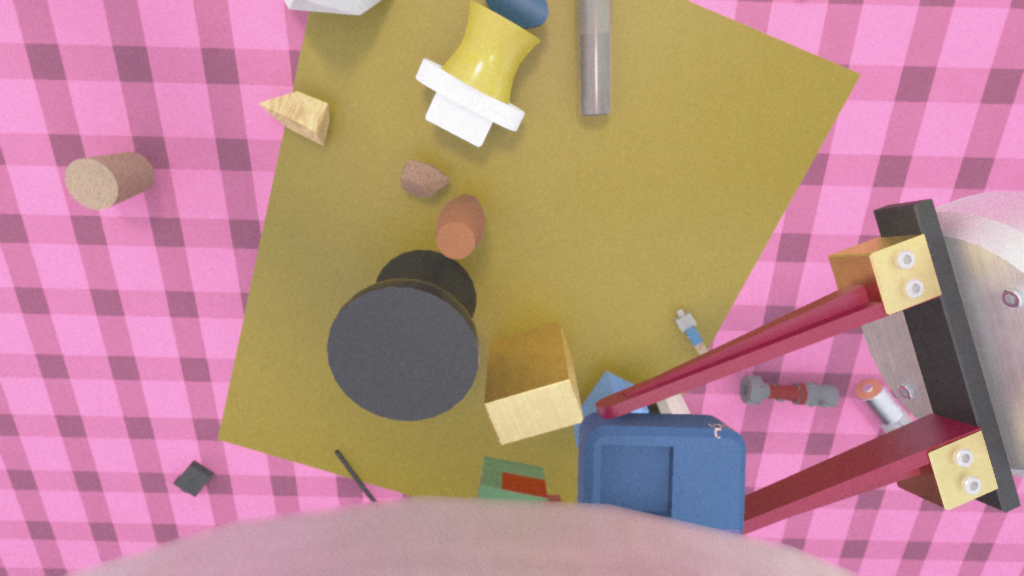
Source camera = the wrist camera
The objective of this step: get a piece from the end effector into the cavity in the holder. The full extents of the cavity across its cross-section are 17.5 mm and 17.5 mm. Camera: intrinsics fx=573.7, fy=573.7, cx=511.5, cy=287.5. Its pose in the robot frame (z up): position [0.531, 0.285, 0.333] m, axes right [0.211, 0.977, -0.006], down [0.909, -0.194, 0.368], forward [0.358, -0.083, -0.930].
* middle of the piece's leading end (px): [508, 490]
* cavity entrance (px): [636, 481]
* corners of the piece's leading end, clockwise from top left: [484, 455], [542, 466], [531, 524], [473, 513]
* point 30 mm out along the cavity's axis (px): [669, 537]
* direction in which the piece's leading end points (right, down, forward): [0.00, -0.02, 1.00]

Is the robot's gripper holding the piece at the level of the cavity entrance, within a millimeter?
yes
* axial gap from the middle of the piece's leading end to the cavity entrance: 0.2 mm
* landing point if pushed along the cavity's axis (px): [508, 489]

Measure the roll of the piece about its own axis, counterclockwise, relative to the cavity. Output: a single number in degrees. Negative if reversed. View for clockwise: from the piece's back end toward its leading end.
-9.6

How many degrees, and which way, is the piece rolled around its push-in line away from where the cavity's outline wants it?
9.6° clockwise.

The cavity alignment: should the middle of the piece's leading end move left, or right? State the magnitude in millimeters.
right, 30.8 mm

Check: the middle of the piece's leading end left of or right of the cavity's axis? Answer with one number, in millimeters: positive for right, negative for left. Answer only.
-30.8

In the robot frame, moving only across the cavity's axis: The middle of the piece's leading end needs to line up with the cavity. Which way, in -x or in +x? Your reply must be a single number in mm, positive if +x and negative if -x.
+4.5

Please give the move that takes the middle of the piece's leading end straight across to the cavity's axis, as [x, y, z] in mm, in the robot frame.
[4.5, 31.0, -0.7]

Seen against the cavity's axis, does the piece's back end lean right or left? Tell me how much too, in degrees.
right, 0.5°

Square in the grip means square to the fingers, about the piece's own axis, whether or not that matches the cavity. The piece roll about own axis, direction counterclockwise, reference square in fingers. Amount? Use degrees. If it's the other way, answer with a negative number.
-13.4
